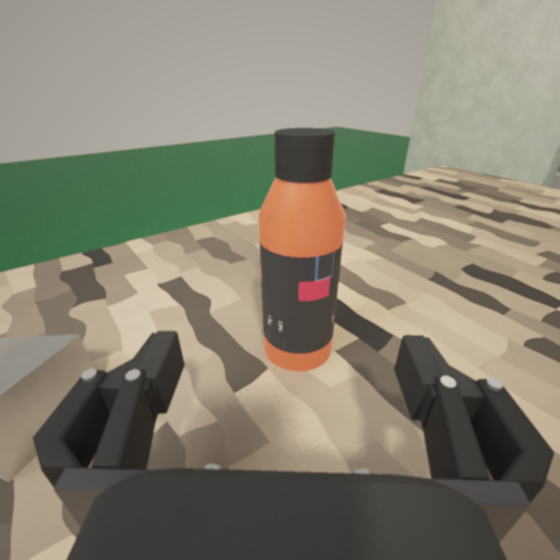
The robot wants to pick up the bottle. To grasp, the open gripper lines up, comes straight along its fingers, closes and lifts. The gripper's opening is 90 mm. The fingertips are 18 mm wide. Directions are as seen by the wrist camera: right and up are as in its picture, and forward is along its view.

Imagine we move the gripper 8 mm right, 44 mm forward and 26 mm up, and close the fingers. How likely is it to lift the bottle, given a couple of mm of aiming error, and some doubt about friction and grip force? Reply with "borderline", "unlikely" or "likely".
unlikely

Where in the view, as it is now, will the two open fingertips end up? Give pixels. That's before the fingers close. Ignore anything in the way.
(220, 285) and (384, 287)
